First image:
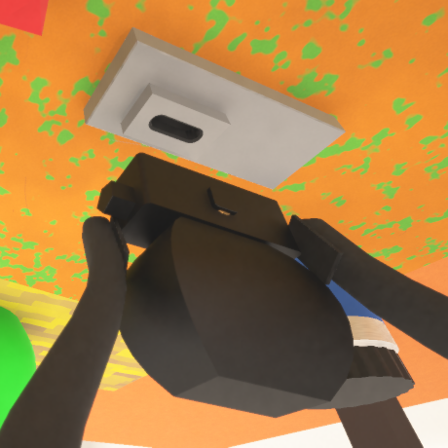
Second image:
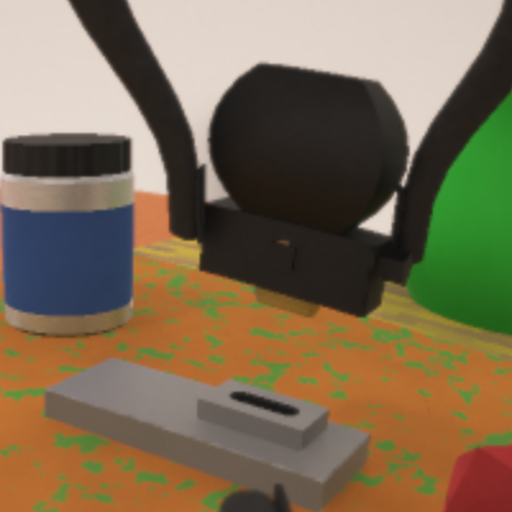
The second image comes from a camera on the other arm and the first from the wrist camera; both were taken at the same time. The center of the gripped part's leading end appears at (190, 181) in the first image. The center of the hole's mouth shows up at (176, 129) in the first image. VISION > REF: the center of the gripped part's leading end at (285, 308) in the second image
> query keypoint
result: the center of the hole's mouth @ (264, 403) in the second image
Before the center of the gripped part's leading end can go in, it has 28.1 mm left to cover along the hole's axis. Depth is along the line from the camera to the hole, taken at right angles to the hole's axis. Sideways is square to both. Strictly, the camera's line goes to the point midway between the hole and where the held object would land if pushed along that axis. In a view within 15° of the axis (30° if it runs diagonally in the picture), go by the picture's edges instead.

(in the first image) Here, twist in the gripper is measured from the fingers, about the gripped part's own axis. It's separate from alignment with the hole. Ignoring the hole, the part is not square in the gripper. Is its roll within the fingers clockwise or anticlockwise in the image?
Clockwise
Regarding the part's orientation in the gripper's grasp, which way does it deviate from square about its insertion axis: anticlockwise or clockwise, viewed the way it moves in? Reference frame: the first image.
Clockwise
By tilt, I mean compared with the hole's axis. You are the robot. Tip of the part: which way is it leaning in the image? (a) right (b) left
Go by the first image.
a
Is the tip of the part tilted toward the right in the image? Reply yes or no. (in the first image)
yes
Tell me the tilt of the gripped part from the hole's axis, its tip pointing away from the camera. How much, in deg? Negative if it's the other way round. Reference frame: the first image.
3
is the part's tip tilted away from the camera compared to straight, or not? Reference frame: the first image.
yes
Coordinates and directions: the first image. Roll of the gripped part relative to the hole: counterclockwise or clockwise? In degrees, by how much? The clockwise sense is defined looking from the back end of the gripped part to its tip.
counterclockwise, 2 degrees
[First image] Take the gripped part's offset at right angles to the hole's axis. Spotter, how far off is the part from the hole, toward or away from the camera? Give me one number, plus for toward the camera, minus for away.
+4.8 mm
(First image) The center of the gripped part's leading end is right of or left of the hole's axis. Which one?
left
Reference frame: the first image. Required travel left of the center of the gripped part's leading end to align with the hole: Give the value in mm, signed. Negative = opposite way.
-1.1
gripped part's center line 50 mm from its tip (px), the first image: (236, 351)
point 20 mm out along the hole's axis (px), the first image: (190, 170)
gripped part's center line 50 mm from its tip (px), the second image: (314, 109)
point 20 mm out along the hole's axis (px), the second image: (270, 332)
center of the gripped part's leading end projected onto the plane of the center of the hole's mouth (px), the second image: (275, 410)
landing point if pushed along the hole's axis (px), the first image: (169, 120)
